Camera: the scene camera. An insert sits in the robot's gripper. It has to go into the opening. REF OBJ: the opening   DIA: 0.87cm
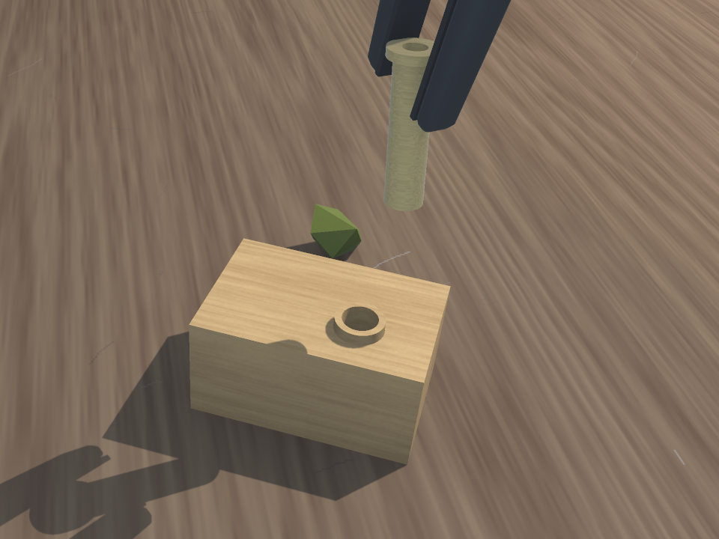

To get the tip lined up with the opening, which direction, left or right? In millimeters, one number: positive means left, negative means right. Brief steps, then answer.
Tip at (403, 201), opening at (360, 318)
Gap along the axis ≈ 30.5 mm
Pushed straight in, it lands at (386, 310)
Its miss has a component of 24.7 px right
Scale that way ≈ 4.29 px/mm
Offset = 24.7 / 4.29 = 5.8 mm
Final answer: 5.8
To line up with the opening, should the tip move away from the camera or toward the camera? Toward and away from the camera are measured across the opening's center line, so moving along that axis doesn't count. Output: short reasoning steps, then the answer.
Tip at (403, 201), opening at (360, 318)
Gap along the axis ≈ 30.5 mm
Pushed straight in, it lands at (386, 310)
Its miss has a component of 12.0 px away from the camera
Scale that way ≈ 2.75 px/mm
Offset = 12.0 / 2.75 = 4.4 mm
Final answer: Toward
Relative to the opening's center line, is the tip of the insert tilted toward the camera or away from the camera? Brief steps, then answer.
Tip at (403, 201)
30 mm back along its center line: (413, 66)
If it were straight, that would be at (423, 72)
The difference has a component of 5.3 px away from the camera
At about 2.14 px/mm, that's 5.3 / 2.14 = 2.5 mm
Its upper end leans asin(2.5 / 30) = 5° that way, so its tip points toward the camera
Final answer: Toward
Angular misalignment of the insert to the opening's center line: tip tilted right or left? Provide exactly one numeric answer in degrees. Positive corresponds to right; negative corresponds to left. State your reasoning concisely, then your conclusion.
Tip at (403, 201)
30 mm back along its center line: (413, 66)
If it were straight, that would be at (423, 72)
The difference has a component of 10.5 px left
At about 5.12 px/mm, that's 10.5 / 5.12 = 2.1 mm
Its upper end leans asin(2.1 / 30) = 4° that way, so its tip points right
Final answer: 4
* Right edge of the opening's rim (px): (378, 321)
